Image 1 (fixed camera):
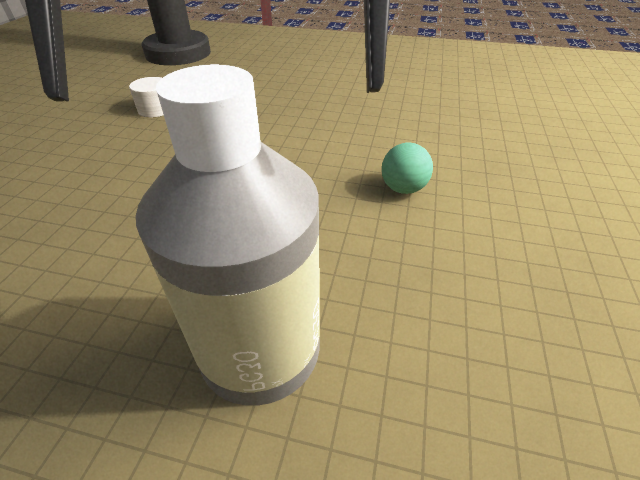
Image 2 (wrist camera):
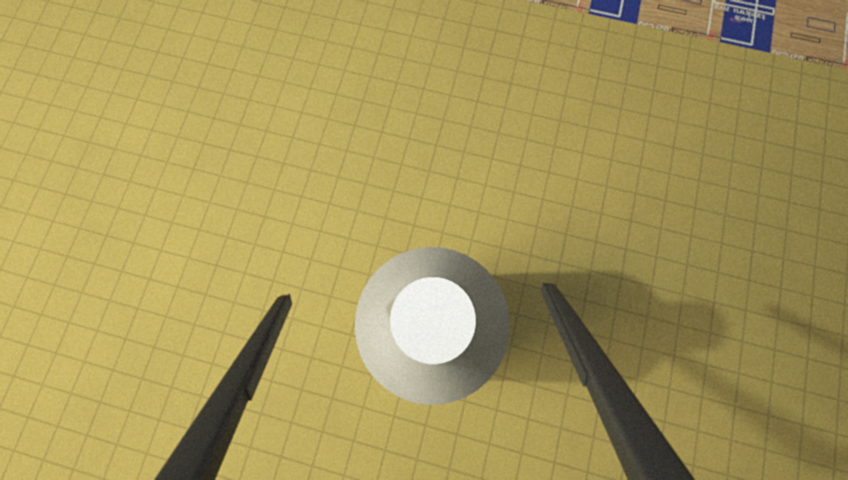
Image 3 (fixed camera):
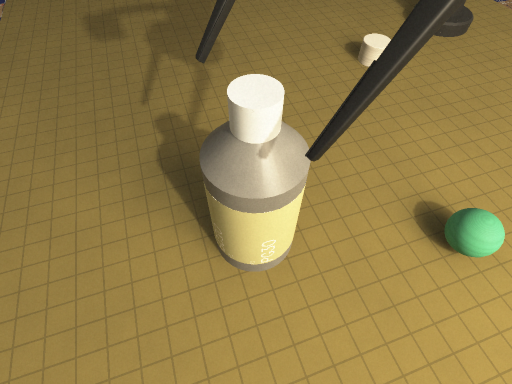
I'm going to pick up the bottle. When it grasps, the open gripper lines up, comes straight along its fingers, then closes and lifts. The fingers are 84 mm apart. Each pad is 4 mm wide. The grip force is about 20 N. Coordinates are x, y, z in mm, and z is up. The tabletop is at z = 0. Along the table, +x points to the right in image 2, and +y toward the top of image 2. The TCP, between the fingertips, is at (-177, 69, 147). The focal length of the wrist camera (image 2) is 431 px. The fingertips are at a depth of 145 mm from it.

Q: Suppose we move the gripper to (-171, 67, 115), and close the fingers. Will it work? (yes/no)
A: yes

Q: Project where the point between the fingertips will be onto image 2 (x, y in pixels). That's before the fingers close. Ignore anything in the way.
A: (432, 305)

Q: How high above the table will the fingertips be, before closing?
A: 115 mm
